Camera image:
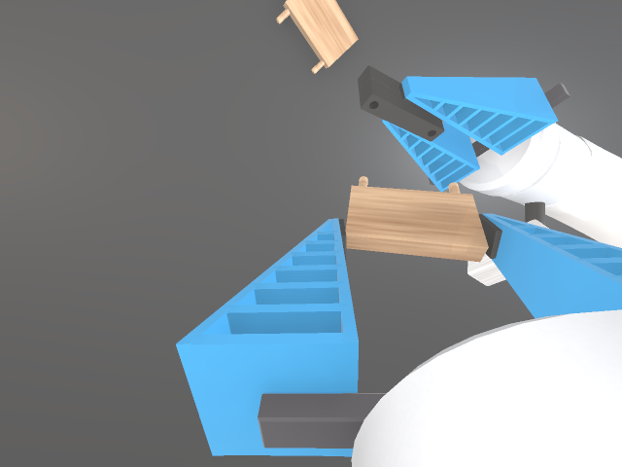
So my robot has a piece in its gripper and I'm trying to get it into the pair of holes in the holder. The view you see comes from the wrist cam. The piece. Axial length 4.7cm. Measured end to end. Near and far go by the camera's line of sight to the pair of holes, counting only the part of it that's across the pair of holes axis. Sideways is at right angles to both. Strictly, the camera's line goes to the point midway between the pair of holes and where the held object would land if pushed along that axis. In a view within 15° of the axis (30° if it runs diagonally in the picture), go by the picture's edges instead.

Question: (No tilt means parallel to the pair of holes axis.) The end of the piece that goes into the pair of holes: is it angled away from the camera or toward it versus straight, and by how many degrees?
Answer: Away from the camera, 20°
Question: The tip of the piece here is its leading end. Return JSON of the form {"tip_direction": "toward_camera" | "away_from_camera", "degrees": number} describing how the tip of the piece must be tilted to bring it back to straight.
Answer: {"tip_direction": "toward_camera", "degrees": 20}
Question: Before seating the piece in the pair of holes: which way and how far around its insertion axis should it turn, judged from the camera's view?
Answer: clockwise 32°
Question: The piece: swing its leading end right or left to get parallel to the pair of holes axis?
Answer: left
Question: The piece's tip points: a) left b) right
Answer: b
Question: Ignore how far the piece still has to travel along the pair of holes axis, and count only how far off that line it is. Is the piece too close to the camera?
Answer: Yes.
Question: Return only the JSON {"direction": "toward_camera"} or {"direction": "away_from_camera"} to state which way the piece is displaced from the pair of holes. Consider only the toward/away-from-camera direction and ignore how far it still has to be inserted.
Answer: {"direction": "toward_camera"}
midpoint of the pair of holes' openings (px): x=404, y=120
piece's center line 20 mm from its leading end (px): x=409, y=206
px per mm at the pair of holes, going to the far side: 1.2
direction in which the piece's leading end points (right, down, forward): [0.17, -0.71, 0.68]
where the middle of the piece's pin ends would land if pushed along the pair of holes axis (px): x=396, y=120
